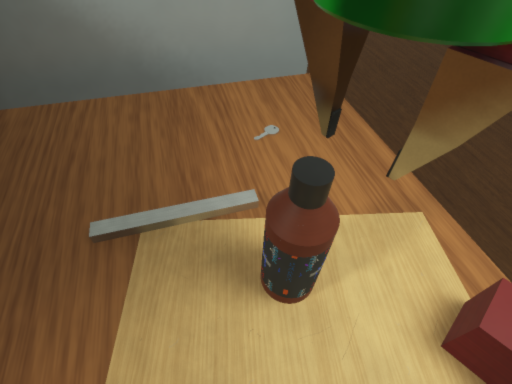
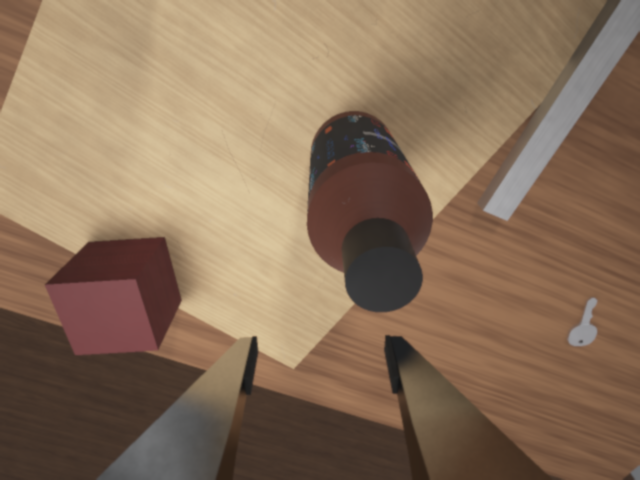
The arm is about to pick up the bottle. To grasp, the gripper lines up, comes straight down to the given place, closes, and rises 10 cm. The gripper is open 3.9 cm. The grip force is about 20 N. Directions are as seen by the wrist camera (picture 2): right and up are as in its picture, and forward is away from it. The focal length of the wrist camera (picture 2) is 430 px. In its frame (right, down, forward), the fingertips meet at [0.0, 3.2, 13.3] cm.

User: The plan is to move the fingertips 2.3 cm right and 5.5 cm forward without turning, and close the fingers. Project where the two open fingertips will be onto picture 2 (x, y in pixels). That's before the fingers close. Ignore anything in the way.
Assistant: [327, 313] and [417, 312]

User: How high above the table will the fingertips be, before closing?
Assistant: 13.8 cm

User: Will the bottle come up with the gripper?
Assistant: No.
